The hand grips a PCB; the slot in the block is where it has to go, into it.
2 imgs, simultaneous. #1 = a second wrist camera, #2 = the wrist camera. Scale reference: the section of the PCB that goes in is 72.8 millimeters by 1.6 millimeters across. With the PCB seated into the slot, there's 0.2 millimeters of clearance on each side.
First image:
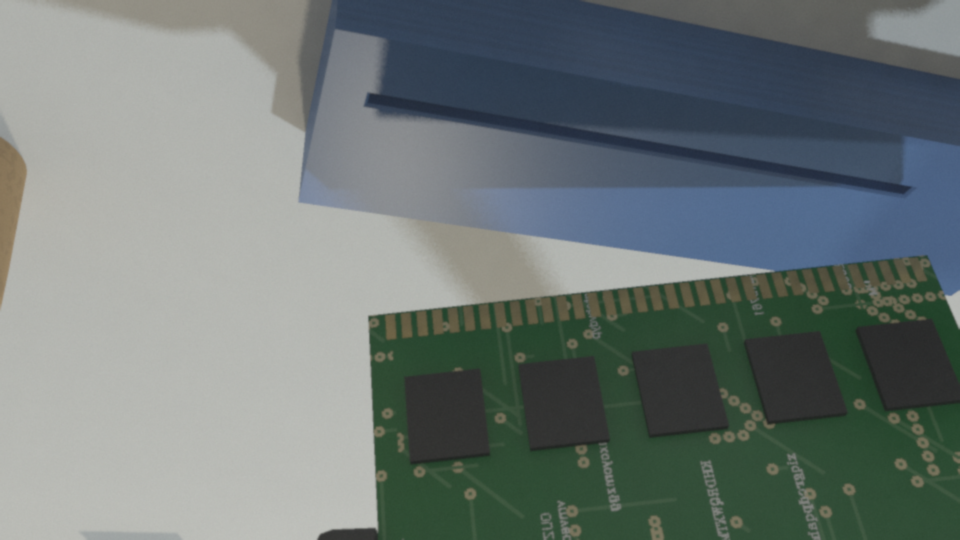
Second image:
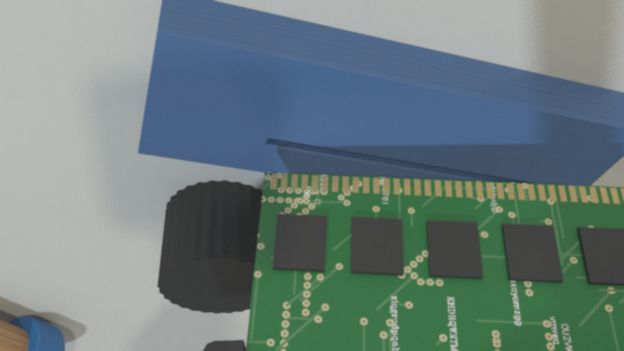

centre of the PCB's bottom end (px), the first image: (648, 287)
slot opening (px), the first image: (658, 149)
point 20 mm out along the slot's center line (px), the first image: (675, 289)
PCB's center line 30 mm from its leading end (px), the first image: (701, 510)
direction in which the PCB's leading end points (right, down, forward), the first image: [-0.10, -0.83, 0.55]
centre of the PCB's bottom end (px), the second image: (449, 181)
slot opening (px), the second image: (425, 168)
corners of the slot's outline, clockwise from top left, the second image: (273, 140), (560, 188), (555, 192), (271, 145)
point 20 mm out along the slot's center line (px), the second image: (440, 245)
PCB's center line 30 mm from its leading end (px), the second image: (461, 328)
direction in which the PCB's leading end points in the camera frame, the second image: [0.05, -0.84, 0.54]
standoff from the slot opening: 13 mm
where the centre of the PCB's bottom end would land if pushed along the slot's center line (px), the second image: (438, 132)
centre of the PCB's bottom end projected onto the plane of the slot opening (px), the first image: (639, 205)

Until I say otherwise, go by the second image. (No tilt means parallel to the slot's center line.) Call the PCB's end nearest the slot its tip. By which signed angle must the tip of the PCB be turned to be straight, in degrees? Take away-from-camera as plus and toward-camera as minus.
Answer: +2°

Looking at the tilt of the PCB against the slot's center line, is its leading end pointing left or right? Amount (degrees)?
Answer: right, 6°

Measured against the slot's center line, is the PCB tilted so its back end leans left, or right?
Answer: left

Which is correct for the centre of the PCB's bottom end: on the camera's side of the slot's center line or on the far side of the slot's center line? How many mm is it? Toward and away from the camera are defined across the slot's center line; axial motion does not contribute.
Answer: camera's side, 12 mm

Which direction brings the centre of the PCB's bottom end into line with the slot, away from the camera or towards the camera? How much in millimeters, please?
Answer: away, 12 mm

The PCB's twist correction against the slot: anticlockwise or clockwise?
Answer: The twist correction is clockwise.
